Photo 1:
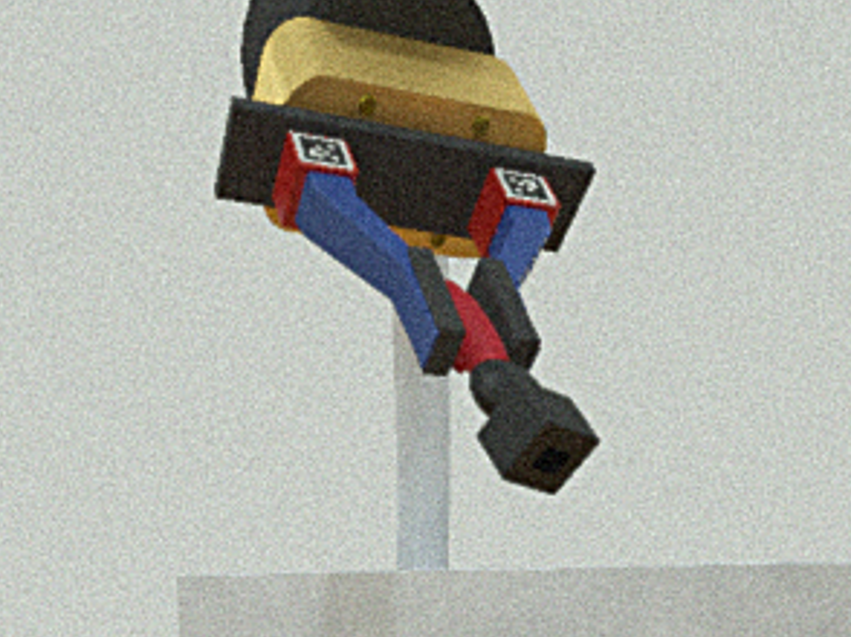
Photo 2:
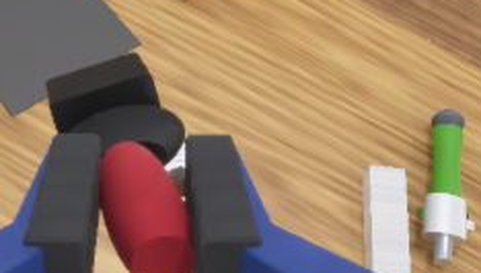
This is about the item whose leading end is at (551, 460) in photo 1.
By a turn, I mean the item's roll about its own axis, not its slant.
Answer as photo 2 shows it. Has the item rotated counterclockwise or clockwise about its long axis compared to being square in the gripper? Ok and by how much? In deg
counterclockwise, 16°

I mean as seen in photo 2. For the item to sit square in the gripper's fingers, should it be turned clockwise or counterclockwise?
clockwise

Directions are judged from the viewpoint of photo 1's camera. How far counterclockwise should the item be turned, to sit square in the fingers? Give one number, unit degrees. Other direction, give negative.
16
